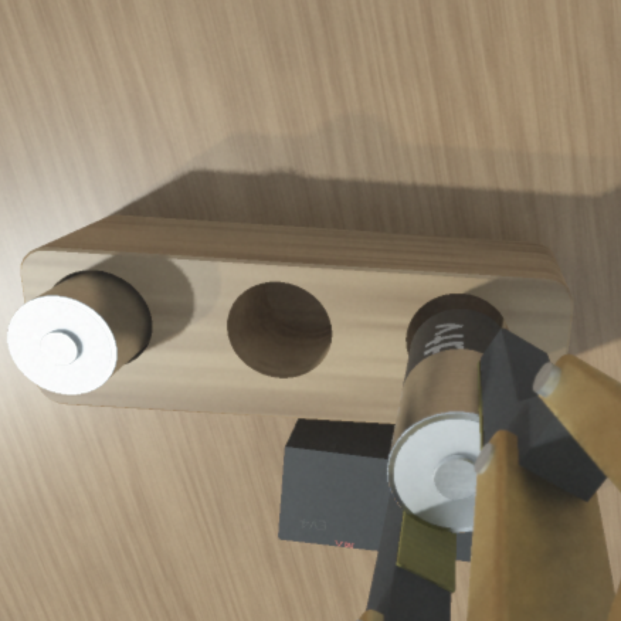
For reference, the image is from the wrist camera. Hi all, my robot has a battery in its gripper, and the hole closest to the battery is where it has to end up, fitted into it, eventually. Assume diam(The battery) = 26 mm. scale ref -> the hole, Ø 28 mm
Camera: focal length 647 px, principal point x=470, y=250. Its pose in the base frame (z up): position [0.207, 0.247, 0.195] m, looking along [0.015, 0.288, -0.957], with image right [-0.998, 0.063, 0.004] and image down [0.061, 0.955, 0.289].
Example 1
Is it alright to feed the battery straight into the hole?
Yes. It's lined up and straight, so push it straight in.
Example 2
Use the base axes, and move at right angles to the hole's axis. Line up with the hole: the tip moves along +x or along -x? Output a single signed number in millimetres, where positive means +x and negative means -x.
1
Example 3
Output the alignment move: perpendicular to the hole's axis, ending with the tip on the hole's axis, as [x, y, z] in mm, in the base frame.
[0.6, -0.5, 0.0]
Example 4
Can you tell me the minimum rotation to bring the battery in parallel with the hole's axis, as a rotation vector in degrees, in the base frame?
[0, 0, 0]
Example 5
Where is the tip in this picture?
x=460, y=354
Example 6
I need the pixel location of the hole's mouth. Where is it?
x=457, y=342
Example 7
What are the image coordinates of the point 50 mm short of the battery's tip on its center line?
x=457, y=475
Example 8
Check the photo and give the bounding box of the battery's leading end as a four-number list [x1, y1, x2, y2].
[410, 308, 510, 399]
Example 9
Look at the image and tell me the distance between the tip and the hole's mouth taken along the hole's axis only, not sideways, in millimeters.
7 mm
